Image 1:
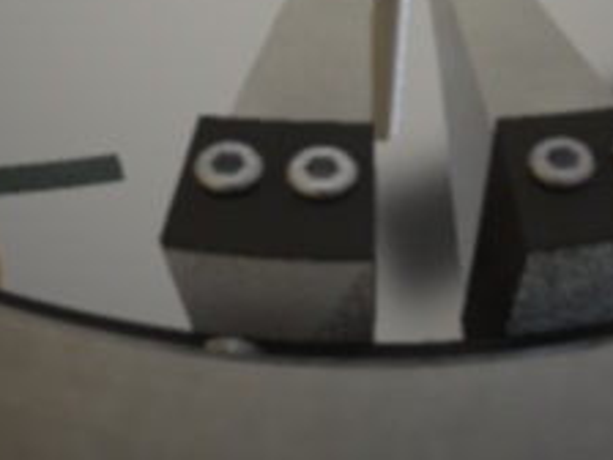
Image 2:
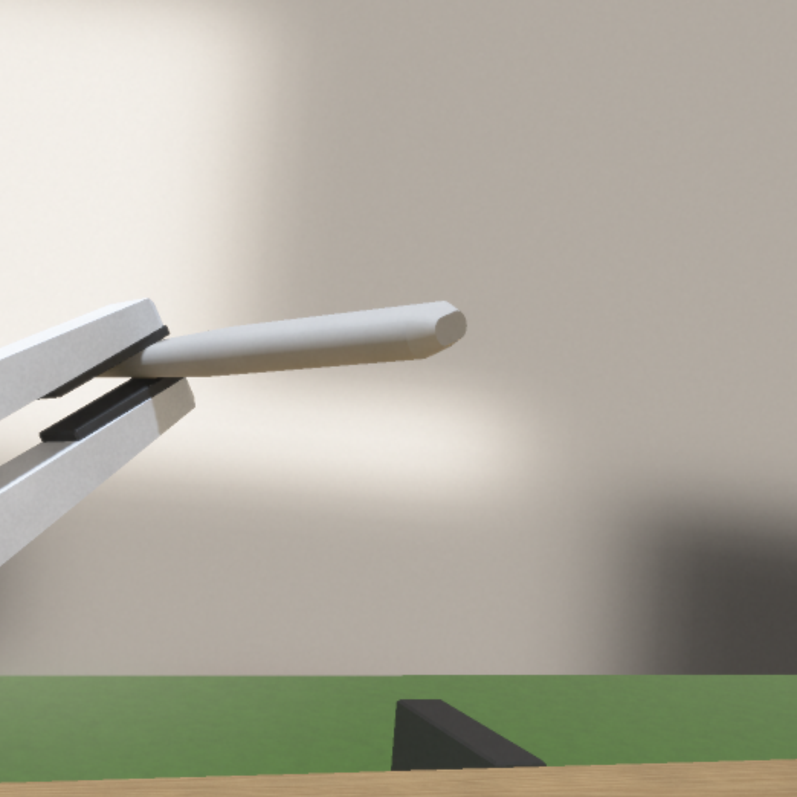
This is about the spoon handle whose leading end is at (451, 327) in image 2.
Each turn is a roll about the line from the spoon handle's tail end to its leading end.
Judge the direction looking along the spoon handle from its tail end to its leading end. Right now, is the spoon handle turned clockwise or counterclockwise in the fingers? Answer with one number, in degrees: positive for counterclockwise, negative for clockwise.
8
